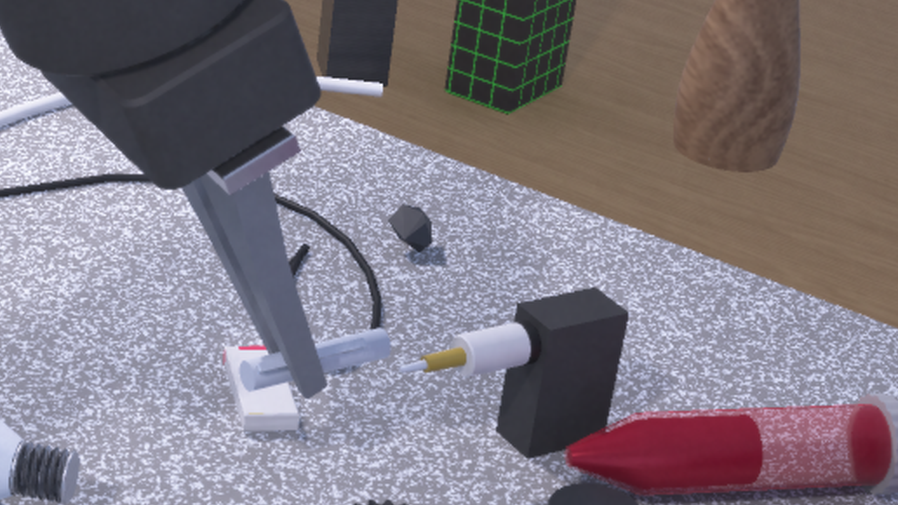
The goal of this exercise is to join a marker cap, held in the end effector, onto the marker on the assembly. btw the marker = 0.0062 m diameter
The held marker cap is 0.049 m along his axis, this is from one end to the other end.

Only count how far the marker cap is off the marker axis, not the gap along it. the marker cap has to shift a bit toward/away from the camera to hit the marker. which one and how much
toward, 5.2 mm
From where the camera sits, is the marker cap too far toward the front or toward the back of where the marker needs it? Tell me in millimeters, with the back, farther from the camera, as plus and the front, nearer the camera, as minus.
+5.2 mm
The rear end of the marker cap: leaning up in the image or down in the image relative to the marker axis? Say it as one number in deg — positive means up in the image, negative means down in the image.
-2
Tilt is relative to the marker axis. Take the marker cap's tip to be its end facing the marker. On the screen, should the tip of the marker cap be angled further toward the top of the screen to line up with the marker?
No
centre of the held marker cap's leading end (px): [383, 342]
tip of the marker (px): [399, 369]
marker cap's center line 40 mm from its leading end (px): [273, 369]
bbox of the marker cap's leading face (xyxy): [374, 327, 391, 357]
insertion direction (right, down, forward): [0.87, -0.18, 0.46]
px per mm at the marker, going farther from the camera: 1.6
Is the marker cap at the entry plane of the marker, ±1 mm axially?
yes
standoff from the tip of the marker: 0.8 mm
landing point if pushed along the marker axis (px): [385, 342]
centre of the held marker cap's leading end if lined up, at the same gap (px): [397, 370]
